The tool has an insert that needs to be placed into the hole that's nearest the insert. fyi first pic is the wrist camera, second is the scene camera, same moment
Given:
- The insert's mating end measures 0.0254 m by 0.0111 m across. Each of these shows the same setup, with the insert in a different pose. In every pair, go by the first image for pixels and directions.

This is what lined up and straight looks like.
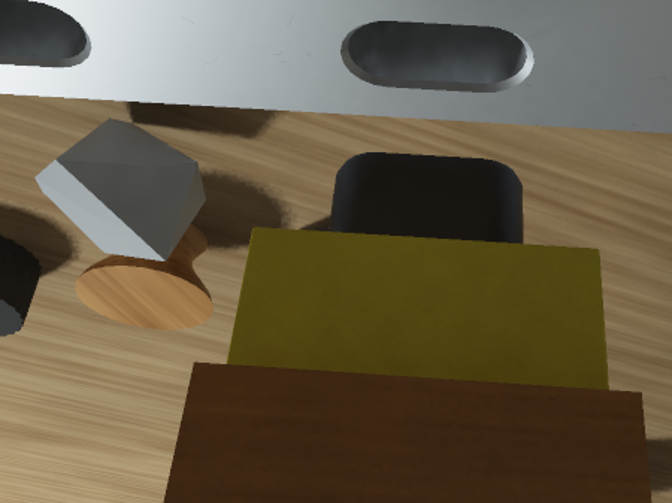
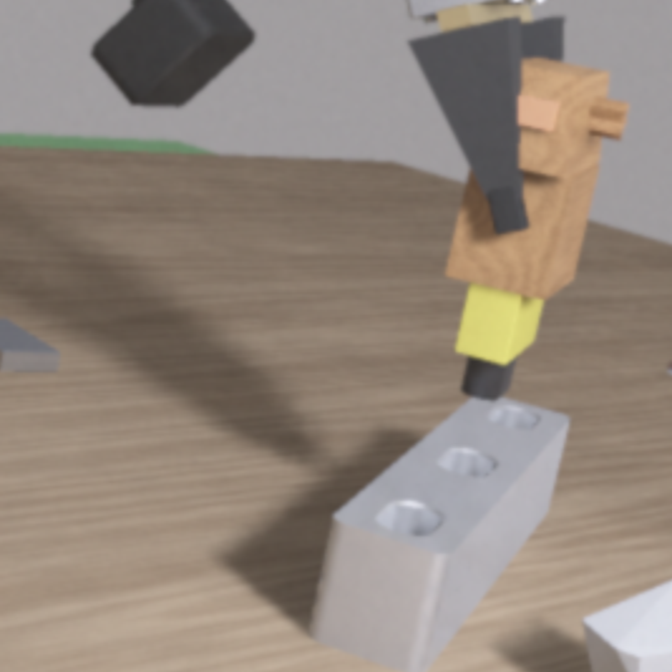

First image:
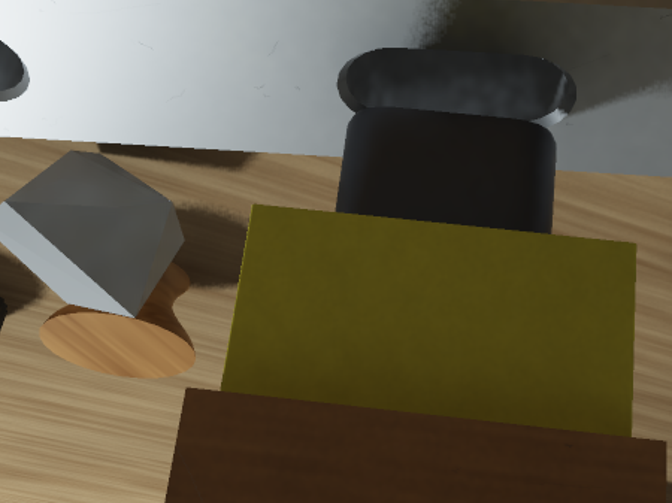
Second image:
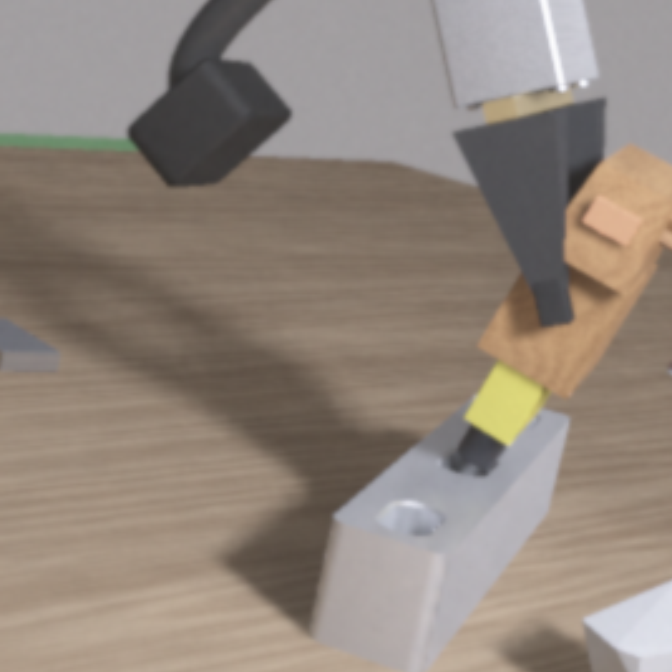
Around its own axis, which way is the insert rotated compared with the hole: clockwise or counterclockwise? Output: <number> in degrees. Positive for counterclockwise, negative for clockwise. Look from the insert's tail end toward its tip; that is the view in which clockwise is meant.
0

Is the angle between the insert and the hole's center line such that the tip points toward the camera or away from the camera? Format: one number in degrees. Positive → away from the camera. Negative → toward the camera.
-17

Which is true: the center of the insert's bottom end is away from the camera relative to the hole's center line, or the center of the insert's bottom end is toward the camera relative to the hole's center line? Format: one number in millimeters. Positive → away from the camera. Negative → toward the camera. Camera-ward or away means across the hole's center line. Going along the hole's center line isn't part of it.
+2.4

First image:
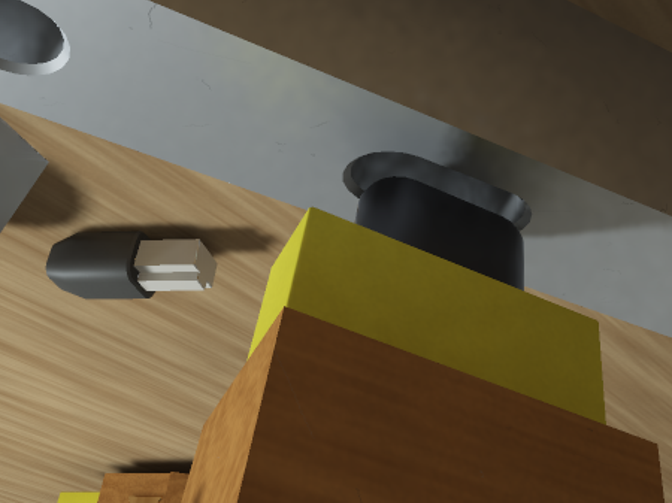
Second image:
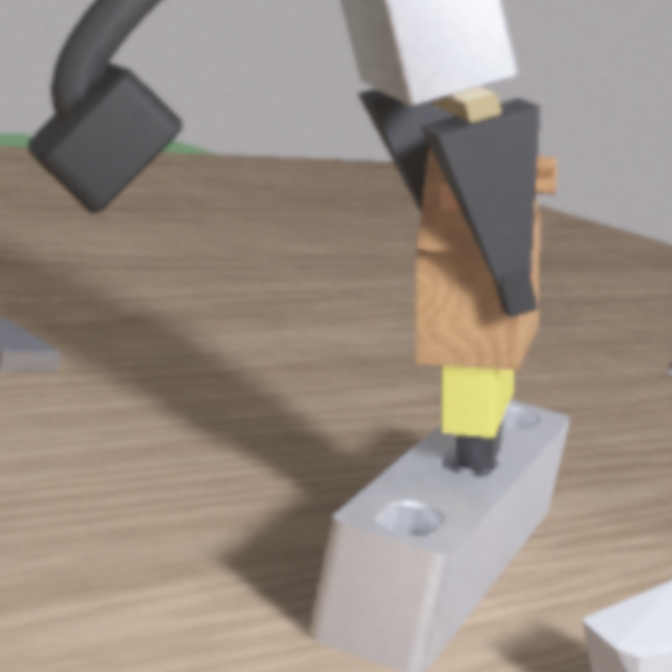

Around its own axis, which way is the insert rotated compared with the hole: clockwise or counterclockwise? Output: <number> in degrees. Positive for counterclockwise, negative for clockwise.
+4

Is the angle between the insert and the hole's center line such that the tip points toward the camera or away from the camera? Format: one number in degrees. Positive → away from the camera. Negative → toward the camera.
+12

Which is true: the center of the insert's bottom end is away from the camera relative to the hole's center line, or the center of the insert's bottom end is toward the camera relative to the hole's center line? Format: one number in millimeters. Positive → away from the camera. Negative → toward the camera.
+2.8

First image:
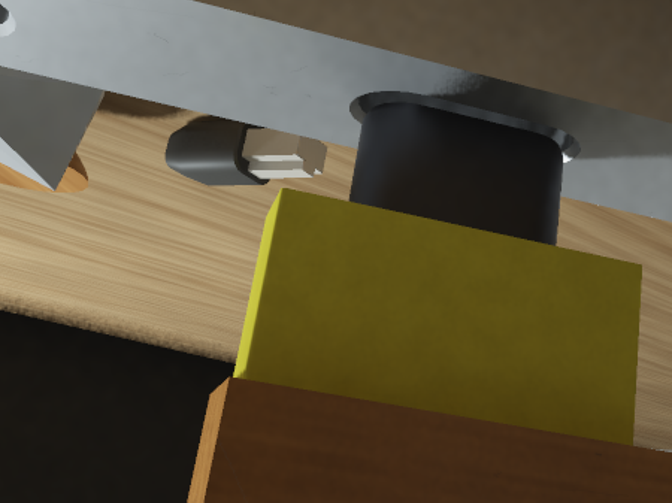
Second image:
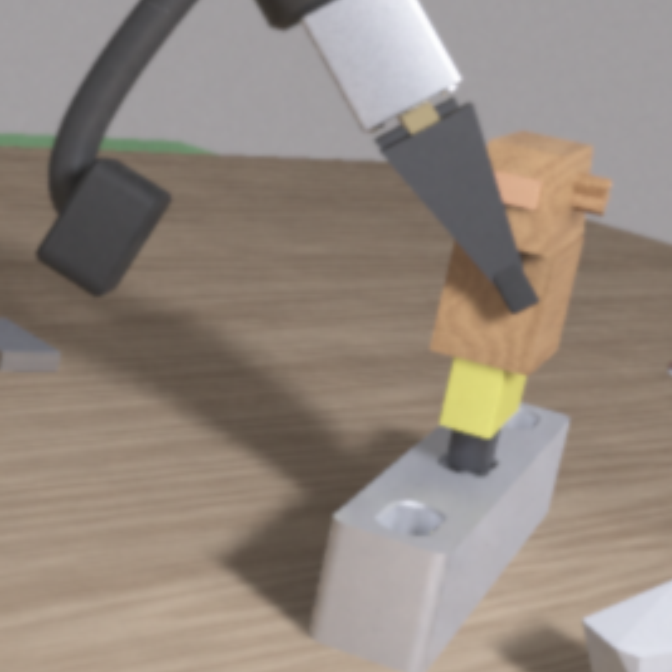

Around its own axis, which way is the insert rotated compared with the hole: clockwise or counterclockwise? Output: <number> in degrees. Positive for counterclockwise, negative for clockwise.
0

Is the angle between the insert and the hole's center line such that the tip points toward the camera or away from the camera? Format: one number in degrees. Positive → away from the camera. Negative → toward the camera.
0

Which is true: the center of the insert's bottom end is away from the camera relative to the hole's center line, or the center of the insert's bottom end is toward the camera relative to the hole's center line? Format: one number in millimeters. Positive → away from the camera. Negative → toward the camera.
+0.2
